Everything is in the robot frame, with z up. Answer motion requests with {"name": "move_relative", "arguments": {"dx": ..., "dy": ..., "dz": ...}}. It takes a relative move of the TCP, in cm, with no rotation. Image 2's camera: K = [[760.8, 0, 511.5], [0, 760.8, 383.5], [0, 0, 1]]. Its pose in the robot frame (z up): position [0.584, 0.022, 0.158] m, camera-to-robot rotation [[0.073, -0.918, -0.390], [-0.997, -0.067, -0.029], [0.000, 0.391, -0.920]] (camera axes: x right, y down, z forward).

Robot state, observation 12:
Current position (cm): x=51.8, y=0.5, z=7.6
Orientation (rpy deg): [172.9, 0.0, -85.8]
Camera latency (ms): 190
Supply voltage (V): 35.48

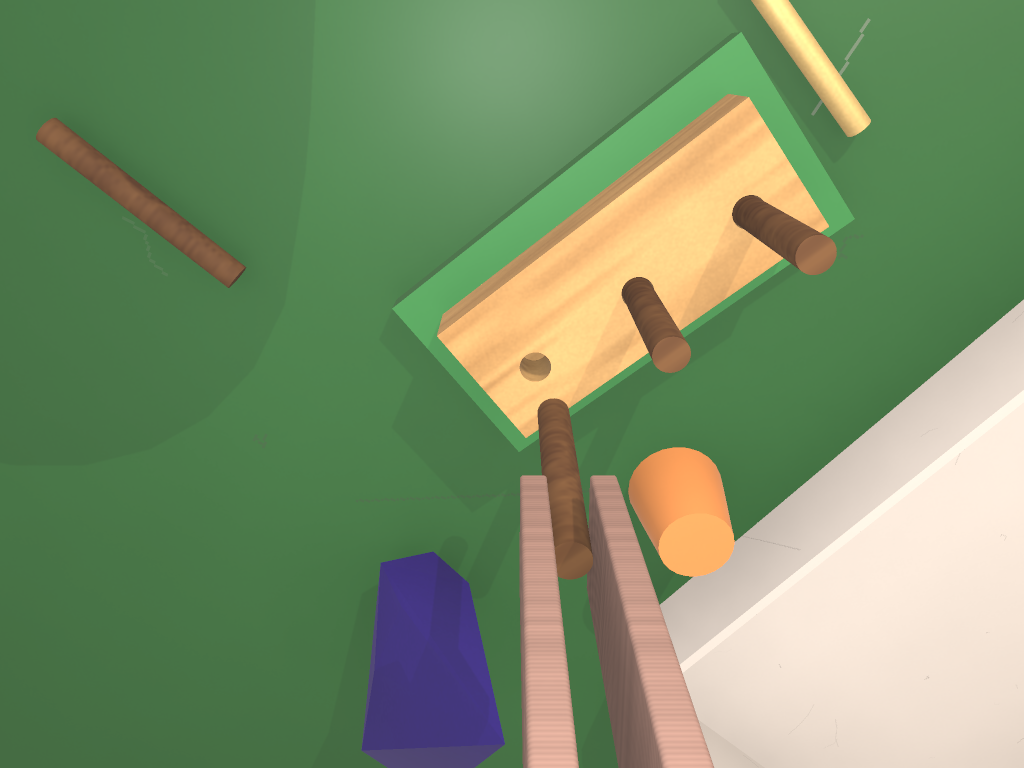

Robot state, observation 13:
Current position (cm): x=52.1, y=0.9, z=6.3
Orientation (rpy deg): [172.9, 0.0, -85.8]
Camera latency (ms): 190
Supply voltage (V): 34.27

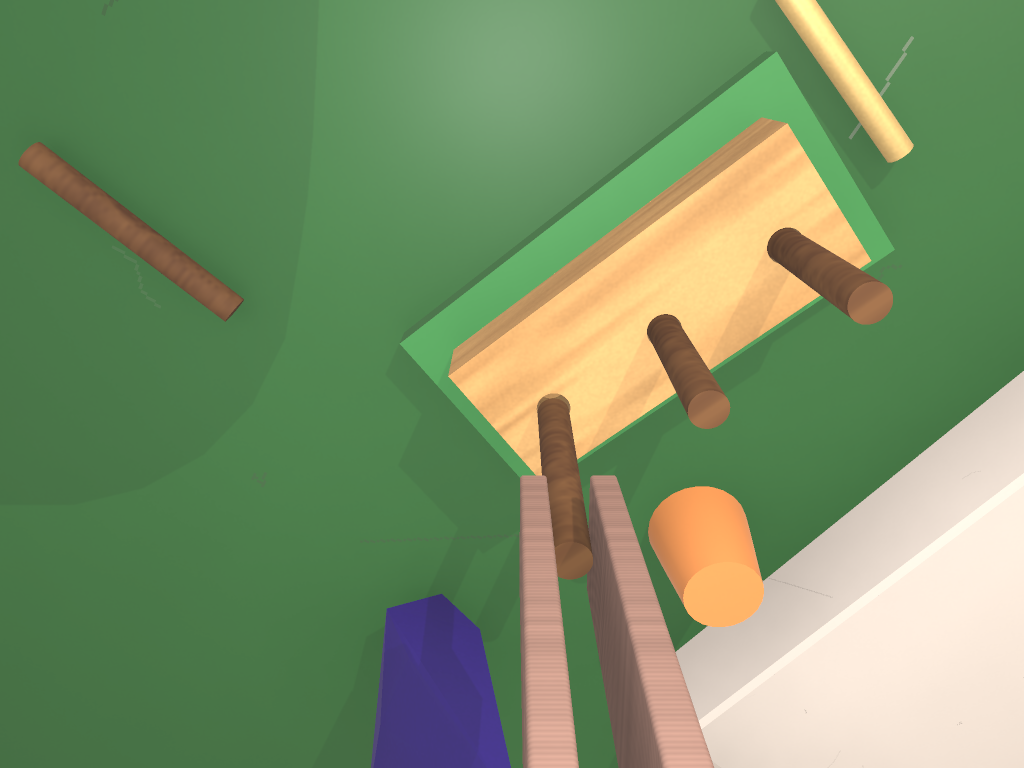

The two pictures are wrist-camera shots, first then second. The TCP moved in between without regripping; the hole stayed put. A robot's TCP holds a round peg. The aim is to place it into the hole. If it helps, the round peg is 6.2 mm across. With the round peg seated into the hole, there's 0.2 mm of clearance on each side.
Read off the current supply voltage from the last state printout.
34.27 V
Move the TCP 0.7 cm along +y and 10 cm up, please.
{"name": "move_relative", "arguments": {"dx": 0.0, "dy": 0.7, "dz": 10.0}}
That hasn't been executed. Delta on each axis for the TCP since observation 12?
x=0.3, y=0.4, z=-1.3
